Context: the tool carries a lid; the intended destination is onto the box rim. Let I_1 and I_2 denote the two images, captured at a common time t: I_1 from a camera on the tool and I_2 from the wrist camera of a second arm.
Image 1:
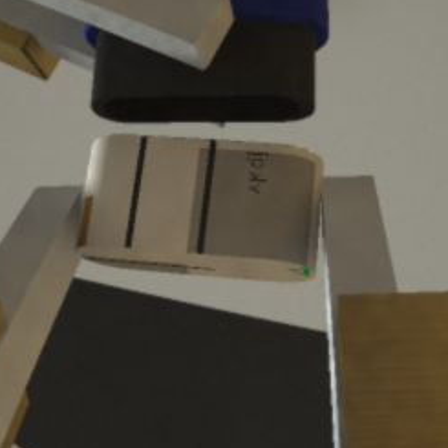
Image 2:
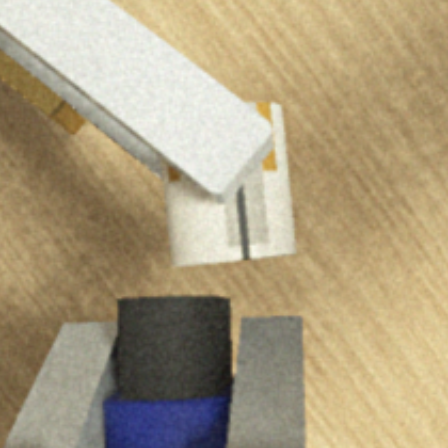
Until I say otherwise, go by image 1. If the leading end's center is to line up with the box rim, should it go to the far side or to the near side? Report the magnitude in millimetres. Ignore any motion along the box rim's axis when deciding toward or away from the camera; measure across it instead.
Near side, 13 mm
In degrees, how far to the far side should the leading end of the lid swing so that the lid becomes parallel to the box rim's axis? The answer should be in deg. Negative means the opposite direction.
-3
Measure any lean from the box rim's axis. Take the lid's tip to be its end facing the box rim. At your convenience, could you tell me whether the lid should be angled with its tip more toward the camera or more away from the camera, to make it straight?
Toward
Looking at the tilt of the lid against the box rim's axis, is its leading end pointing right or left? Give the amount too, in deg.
Right, 5°
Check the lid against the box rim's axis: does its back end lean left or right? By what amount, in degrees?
Left, 5°
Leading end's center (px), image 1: [207, 156]
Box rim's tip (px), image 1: [201, 109]
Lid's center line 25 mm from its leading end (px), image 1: [194, 254]
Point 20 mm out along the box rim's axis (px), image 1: [197, 191]
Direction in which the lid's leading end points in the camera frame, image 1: [0.10, -0.96, 0.26]
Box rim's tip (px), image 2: [179, 298]
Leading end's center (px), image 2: [239, 259]
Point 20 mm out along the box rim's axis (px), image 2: [176, 201]
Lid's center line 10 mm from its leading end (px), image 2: [235, 210]
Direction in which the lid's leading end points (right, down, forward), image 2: [0.10, 0.99, 0.13]
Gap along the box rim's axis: 8 mm
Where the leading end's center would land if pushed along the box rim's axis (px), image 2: [241, 296]
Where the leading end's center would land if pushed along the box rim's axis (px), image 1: [208, 127]
